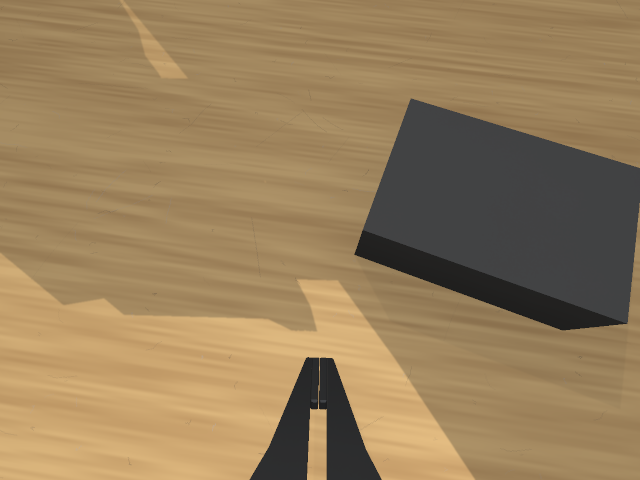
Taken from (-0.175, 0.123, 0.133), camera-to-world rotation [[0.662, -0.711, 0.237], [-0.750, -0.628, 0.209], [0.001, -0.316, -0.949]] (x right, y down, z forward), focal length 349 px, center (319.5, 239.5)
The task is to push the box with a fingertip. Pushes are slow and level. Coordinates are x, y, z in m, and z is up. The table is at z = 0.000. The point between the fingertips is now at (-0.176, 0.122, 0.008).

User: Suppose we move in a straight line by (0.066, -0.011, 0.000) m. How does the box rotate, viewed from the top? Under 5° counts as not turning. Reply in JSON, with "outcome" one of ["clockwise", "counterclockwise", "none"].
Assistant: {"outcome": "none"}

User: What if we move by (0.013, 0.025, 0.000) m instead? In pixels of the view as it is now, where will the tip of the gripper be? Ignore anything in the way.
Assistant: (290, 283)

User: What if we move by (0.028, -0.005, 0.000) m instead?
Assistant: (381, 308)

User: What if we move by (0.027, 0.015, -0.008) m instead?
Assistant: (337, 277)

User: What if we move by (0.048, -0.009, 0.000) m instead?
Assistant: (423, 273)
